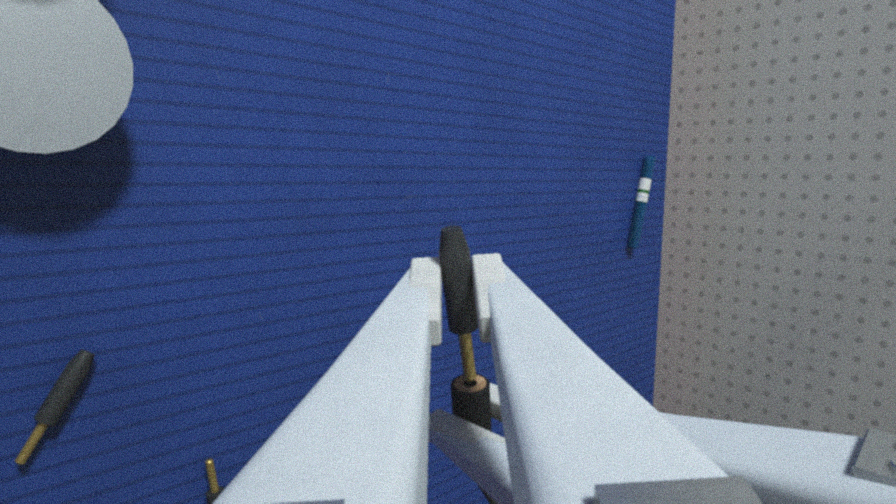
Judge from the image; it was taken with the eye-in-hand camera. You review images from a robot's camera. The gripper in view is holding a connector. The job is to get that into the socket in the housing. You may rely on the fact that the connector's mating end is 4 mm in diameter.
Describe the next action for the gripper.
Tilt the connector's back end 4 degrees right, pivoting on its tip. Shift the connector 3 mm away from the camera. Then guide it straight in.
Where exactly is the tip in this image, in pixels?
(470, 378)
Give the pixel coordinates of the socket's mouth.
(470, 383)
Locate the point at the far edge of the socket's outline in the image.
(469, 379)
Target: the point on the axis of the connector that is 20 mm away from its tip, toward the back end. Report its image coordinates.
(462, 321)
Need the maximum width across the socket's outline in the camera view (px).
15
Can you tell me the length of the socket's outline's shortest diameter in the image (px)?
8
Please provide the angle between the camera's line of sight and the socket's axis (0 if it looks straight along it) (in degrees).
57
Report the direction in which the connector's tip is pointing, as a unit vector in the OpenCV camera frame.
[0.12, 0.93, 0.34]
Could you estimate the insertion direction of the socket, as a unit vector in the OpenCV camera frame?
[0.05, 0.94, 0.34]
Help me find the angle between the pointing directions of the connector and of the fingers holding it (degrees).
90
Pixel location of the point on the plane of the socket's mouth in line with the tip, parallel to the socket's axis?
(470, 388)
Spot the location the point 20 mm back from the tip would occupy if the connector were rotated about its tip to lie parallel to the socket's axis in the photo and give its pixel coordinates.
(467, 321)
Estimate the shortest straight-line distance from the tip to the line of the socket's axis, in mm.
3
